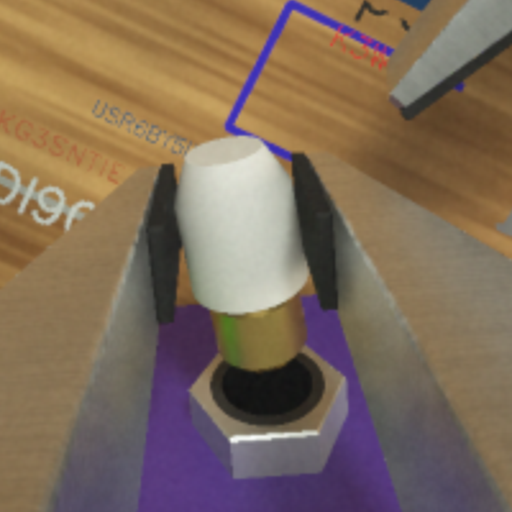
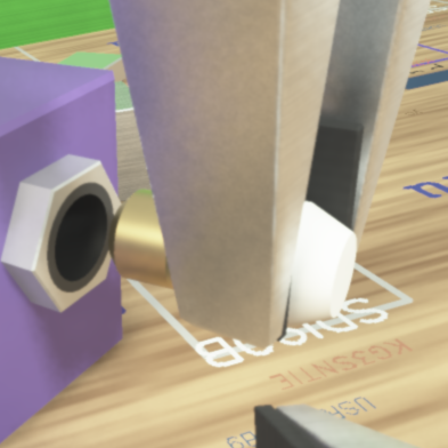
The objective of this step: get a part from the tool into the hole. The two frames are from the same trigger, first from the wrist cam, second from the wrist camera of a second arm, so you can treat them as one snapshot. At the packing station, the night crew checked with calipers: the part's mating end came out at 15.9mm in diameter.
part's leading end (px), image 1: (264,349)
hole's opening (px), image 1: (266,381)
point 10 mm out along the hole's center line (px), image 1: (262,332)
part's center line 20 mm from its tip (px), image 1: (243,245)
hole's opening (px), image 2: (81,238)
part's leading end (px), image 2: (123,231)
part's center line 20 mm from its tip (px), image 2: (233,253)
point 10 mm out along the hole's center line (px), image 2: (127,250)
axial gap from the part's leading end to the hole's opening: 9.2 mm
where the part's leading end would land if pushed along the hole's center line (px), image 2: (80,220)
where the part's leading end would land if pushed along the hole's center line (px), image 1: (268,396)
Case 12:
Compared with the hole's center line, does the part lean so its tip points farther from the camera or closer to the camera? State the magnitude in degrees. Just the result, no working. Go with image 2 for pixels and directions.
5.1° closer
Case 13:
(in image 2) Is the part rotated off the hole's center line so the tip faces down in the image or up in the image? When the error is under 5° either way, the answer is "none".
none
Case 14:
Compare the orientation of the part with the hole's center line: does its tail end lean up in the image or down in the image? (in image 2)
up
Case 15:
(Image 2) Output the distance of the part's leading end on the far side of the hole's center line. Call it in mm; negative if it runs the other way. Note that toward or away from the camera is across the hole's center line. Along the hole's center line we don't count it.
-1.9
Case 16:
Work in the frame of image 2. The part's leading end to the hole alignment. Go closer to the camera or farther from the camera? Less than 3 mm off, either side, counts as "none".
none
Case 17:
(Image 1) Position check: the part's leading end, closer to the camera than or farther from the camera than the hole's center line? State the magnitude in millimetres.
3.6 mm closer
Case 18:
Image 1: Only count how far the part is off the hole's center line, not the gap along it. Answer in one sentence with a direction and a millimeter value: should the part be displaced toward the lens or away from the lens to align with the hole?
It should be displaced 3.6 mm away from the lens.
